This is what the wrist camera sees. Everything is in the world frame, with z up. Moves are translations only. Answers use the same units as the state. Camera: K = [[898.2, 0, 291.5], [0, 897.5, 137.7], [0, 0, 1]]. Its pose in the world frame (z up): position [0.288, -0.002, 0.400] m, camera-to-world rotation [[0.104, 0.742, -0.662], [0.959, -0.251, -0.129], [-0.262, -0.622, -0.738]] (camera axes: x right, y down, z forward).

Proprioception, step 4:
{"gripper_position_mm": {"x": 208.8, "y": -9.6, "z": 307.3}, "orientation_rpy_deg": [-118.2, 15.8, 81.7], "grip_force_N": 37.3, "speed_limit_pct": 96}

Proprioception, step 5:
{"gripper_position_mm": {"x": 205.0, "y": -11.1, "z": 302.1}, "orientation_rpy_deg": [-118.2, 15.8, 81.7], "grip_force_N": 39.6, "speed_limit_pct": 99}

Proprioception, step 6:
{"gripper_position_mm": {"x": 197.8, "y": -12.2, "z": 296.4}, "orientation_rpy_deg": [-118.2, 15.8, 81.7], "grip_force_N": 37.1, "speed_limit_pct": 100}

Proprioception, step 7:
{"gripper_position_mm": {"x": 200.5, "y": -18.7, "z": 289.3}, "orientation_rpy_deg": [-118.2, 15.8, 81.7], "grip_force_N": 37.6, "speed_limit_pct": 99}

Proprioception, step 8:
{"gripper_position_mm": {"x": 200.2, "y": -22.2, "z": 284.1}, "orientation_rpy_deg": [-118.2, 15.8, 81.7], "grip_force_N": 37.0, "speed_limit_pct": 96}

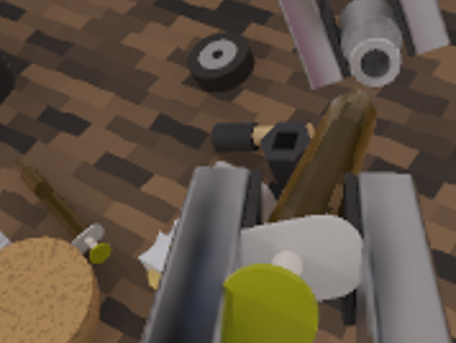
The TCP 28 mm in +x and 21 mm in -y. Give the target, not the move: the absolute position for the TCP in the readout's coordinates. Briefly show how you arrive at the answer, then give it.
Now at {"x": 200.2, "y": -22.2, "z": 284.1}
Move by {"x": 28.0, "y": -21.0, "z": 0.0}
x: 200.2 + 28.0 = 228.2
y: -22.2 - 21.0 = -43.2
z: 284.1 + 0.0 = 284.1
=> {"x": 228.2, "y": -43.2, "z": 284.1}
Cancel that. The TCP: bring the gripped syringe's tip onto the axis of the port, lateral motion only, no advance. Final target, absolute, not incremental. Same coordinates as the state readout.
{"x": 197.6, "y": -16.5, "z": 289.1}
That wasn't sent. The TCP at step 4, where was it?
{"x": 208.8, "y": -9.6, "z": 307.3}
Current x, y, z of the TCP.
{"x": 200.2, "y": -22.2, "z": 284.1}
